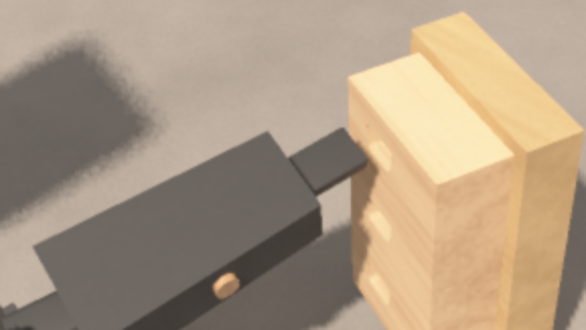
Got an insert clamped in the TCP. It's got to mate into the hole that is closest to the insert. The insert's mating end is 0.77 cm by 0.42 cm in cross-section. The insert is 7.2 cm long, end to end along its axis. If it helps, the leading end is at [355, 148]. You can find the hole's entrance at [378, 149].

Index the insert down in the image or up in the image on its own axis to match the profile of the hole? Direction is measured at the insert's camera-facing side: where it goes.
up
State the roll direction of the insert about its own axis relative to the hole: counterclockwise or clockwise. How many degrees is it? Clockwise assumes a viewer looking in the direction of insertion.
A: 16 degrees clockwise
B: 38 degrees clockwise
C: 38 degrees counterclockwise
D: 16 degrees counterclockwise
A
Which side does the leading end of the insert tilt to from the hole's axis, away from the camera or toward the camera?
toward
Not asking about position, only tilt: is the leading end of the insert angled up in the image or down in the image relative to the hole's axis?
up
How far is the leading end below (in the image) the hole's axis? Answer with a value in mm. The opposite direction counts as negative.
-1
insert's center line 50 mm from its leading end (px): [83, 305]
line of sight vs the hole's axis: 70 degrees
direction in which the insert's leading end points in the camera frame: [0.84, -0.48, 0.25]
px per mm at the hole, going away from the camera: 2.1
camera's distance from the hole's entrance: 19.0 cm
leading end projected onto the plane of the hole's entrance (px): [375, 140]
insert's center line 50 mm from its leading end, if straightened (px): [61, 255]
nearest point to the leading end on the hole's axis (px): [358, 156]
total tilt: 10 degrees
